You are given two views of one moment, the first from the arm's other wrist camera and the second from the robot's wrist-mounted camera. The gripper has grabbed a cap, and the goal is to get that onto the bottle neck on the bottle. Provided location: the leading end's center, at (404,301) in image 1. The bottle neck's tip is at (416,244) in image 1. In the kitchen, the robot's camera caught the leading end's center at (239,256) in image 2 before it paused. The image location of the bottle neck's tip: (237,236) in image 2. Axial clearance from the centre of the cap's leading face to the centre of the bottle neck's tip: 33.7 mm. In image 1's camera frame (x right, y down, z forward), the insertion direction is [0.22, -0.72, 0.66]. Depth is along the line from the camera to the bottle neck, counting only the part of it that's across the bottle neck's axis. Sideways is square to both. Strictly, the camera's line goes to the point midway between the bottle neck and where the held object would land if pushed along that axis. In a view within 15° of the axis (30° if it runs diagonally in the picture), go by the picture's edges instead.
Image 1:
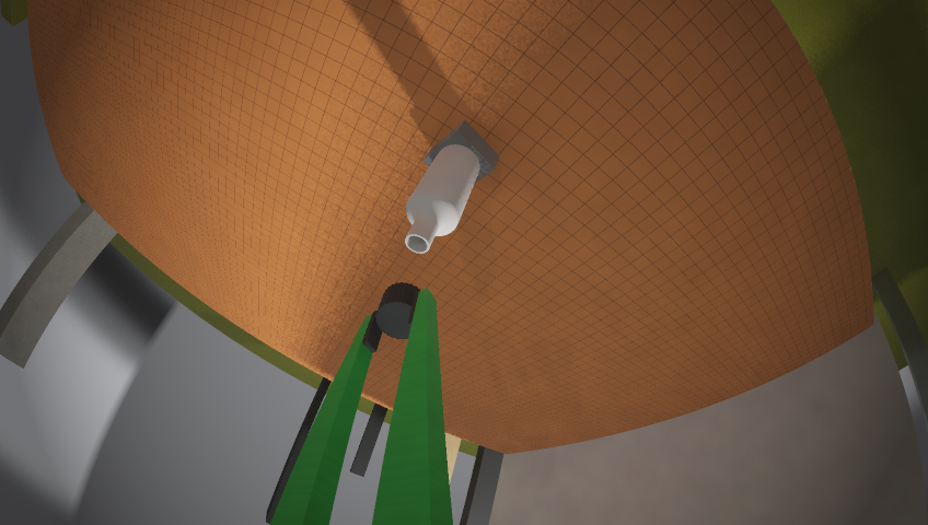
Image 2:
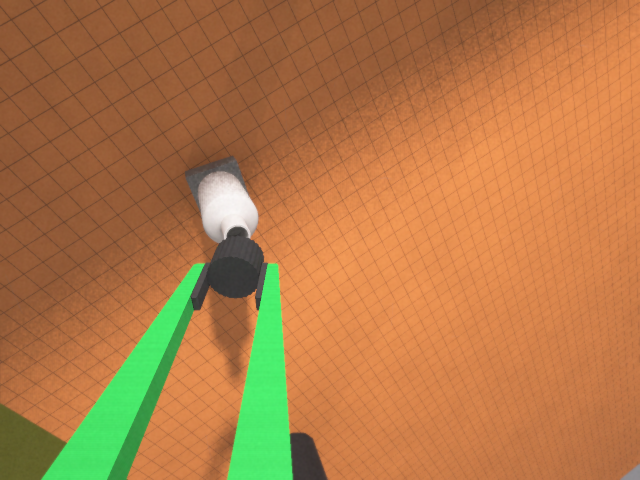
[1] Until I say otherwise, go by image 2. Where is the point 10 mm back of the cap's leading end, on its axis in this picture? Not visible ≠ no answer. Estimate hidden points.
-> (235,271)

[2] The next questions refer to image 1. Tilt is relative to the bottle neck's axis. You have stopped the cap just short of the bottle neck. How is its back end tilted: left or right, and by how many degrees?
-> Right, 5°

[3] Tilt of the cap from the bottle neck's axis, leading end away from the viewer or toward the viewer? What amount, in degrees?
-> Away, 20°

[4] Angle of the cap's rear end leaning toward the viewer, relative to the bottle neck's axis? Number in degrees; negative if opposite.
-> +20

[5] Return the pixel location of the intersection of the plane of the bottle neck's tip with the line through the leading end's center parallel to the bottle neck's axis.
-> (427,249)

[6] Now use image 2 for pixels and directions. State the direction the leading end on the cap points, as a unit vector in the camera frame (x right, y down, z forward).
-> [0.00, -0.51, 0.86]

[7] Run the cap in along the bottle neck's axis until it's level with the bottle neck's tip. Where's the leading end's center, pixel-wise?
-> (229,227)

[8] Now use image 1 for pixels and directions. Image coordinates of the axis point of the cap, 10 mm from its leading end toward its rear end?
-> (400,315)

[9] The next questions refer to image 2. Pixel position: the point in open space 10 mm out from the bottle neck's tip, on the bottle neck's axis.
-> (240,244)

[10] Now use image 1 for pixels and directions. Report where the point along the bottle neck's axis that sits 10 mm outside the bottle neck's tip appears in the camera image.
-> (410,257)

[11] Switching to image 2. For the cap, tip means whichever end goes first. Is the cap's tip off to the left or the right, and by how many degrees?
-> The right, 20°
